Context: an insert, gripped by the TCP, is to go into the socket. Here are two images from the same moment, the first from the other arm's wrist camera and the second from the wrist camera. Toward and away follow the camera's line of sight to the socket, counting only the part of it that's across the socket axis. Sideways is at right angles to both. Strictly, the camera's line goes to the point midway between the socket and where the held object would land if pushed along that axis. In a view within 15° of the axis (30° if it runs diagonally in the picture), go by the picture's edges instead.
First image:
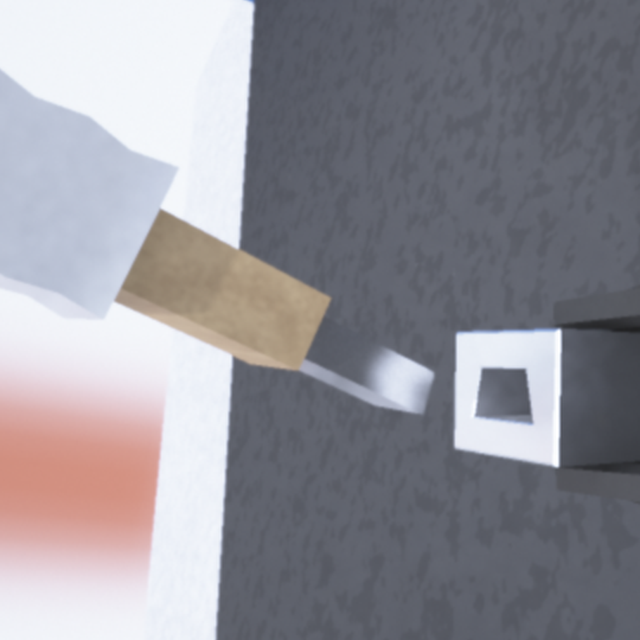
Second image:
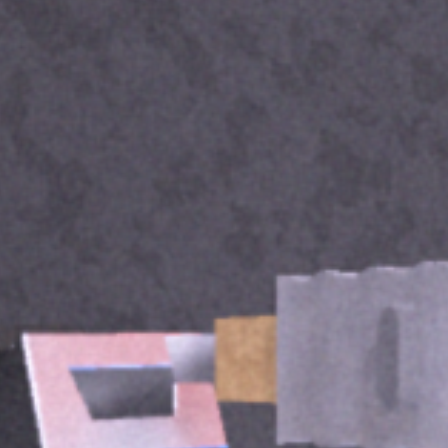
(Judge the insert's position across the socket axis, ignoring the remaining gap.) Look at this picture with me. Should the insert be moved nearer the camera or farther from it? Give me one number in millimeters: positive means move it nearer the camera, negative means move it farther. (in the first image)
+8 mm

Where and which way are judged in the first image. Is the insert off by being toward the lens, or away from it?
Away from the lens, 8 mm.

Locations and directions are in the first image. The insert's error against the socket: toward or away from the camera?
Away

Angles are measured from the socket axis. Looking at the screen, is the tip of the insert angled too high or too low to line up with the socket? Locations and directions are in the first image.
Too low

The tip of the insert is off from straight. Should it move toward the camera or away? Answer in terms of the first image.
toward
